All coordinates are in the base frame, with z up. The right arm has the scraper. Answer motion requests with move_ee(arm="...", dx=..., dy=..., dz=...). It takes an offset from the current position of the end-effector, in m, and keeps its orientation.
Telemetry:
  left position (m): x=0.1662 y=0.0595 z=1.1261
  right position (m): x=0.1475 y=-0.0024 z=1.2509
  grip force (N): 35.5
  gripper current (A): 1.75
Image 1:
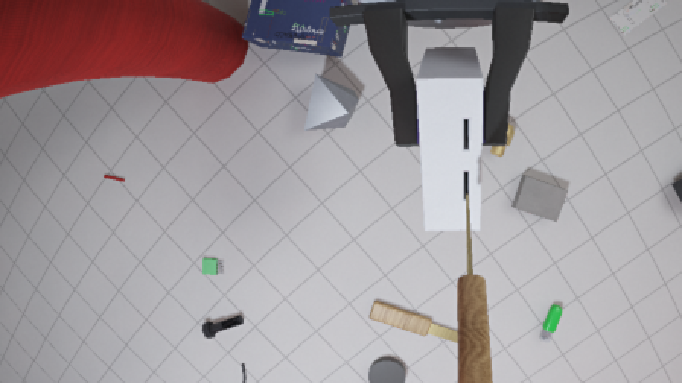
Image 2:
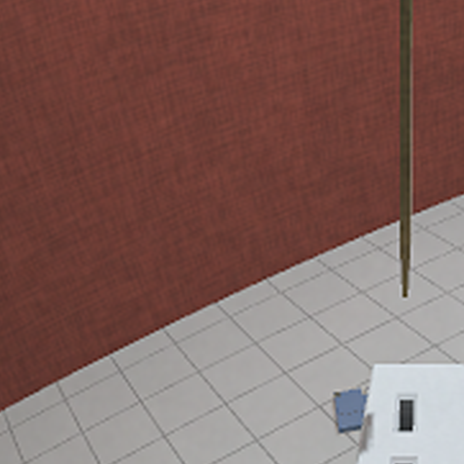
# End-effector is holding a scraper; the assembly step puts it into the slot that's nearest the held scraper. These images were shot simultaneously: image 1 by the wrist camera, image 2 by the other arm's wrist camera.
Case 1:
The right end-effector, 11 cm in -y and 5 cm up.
move_ee(arm="right", dx=0.0000, dy=-0.1100, dz=0.0500)
